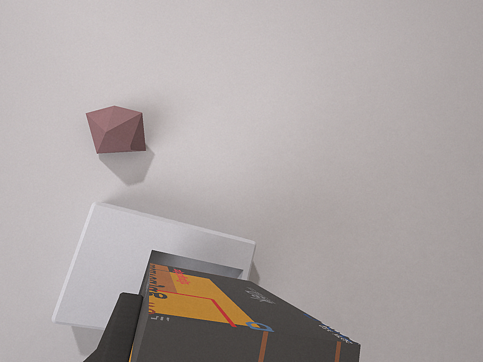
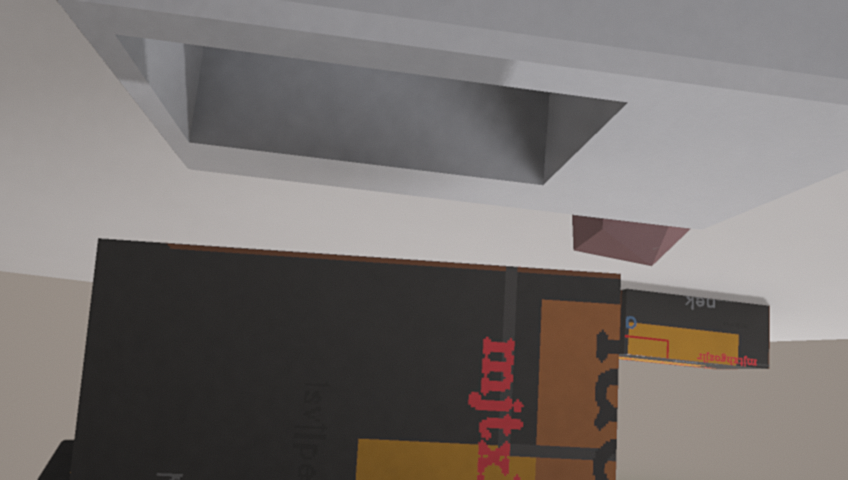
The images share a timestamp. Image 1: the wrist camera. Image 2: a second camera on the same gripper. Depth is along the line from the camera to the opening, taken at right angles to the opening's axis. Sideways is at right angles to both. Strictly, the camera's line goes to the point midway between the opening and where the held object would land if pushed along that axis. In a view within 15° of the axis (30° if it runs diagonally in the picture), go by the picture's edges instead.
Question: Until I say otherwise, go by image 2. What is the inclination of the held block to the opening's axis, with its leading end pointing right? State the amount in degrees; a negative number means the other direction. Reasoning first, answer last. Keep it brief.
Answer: Leading end at (366, 272)
20 mm back along its center line: (354, 446)
If it were straight, that would be at (347, 447)
The difference has a component of 6.9 px right
At about 8.86 px/mm, that's 6.9 / 8.86 = 0.8 mm
Its tail end leans asin(0.8 / 20) = 2° that way, so its leading end points left
Answer: -2
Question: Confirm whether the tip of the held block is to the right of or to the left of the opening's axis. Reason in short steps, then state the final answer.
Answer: Leading end at (366, 272), opening at (373, 125)
Gap along the axis ≈ 18.6 mm
Pushed straight in, it lands at (383, 122)
Its miss has a component of 8.7 px right
Scale that way ≈ 8.16 px/mm
Offset = 8.7 / 8.16 = 1.1 mm
Answer: Right
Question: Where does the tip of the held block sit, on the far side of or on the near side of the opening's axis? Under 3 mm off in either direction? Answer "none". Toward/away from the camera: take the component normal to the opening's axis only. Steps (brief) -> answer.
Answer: Image 2: leading end at (366, 272), opening at (373, 125)
Image 1: leading end at (194, 306), opening at (191, 292)
Let g be the gap along the axis, d the offset away from image 2's camera, and s the offset to the right in image 2
s ≈ 1.1 mm
In image 2 it looks 16.9 mm out along the axis: 0.94 g + 0.34 d = 16.9
In image 1 it looks 6.4 mm out along the axis: 0.32 g - 0.67 d - 0.67 s = 6.4
Solving: g = 18.6 mm, d = -1.8 mm
Answer: none
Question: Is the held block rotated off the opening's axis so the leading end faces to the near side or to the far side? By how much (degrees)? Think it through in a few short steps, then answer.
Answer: Leading end at (366, 272)
20 mm back along its center line: (354, 446)
If it were straight, that would be at (347, 447)
The difference has a component of 0.8 px to the far side
At about 0.86 px/mm, that's 0.8 / 0.86 = 0.9 mm
Its tail end leans asin(0.9 / 20) = 3° that way, so its leading end points to the near side
Answer: Near side, 3°
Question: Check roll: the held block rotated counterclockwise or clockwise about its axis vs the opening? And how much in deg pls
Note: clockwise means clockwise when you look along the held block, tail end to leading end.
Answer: Counterclockwise, 1°
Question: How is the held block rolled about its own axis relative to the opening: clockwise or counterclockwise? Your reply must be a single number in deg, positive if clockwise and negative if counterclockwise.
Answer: -1
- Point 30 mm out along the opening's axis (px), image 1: (202, 312)
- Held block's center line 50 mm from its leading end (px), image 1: (220, 355)
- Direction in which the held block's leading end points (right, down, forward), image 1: [-0.29, 0.15, 0.94]
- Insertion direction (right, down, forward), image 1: [-0.32, 0.09, 0.94]
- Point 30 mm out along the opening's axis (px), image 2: (346, 369)
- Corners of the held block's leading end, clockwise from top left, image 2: (97, 237), (621, 273), (543, 294), (183, 271)
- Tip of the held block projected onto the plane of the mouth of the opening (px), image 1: (188, 295)
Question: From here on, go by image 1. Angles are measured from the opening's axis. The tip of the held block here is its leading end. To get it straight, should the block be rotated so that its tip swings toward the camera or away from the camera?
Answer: Toward the camera
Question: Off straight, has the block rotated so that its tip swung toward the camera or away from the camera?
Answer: Away from the camera
